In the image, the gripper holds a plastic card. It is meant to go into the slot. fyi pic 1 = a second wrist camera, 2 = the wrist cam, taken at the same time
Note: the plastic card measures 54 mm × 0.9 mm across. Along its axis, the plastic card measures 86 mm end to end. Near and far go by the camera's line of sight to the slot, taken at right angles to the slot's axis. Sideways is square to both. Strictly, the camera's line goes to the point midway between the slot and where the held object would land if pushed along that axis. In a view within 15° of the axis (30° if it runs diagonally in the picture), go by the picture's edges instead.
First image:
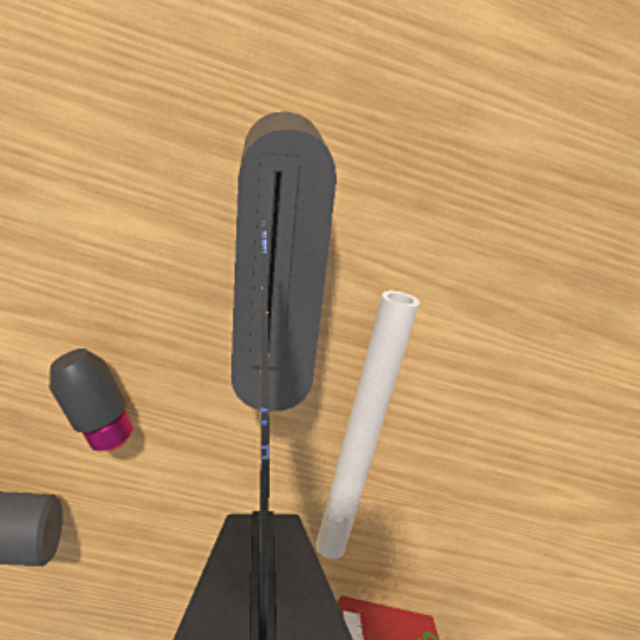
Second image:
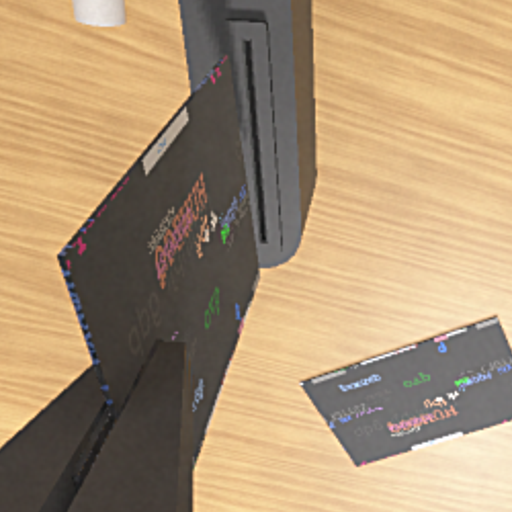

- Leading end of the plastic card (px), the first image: [263, 321]
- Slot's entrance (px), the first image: [272, 271]
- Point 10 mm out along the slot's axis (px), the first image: [272, 284]
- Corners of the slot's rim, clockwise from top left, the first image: [276, 176], [281, 176], [268, 351], [264, 351]
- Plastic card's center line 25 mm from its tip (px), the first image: [263, 373]
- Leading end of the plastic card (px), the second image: [244, 176]
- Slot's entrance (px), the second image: [255, 150]
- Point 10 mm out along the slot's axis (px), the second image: [248, 165]
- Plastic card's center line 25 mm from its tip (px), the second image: [220, 225]
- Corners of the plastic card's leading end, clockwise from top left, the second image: [225, 60], [229, 60], [260, 271], [256, 271]
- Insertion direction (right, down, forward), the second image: [0.00, -0.61, 0.79]
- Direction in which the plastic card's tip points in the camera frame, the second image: [0.00, -0.60, 0.80]
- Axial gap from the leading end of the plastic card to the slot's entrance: 25.4 mm
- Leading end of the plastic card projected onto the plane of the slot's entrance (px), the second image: [263, 135]
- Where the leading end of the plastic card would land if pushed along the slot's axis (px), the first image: [263, 283]
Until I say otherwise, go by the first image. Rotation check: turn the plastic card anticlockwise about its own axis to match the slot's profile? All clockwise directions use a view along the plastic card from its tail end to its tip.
No
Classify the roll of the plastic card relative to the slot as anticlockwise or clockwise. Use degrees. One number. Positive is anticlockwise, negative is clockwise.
2.8
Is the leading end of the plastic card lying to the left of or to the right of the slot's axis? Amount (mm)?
2.6 mm left
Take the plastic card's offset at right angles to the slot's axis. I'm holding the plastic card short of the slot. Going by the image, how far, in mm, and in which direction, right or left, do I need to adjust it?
2.6 mm, right
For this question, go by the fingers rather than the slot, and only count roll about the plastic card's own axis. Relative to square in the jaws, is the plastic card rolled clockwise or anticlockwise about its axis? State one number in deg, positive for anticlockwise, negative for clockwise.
-0.5
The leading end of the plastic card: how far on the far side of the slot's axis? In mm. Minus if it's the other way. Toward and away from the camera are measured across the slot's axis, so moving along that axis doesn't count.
3.9
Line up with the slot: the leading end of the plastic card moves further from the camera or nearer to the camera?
Nearer
